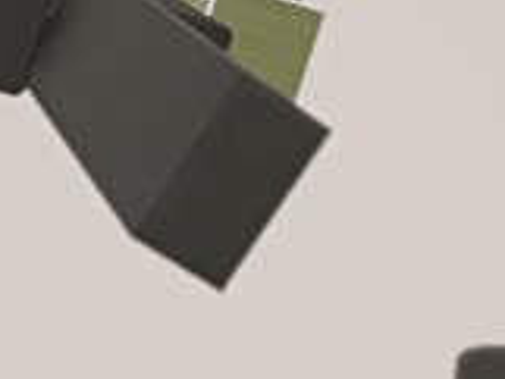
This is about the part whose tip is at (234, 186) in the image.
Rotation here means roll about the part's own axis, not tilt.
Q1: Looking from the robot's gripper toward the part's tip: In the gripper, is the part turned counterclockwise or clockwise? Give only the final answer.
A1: Counterclockwise

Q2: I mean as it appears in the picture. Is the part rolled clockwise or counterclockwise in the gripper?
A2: Clockwise
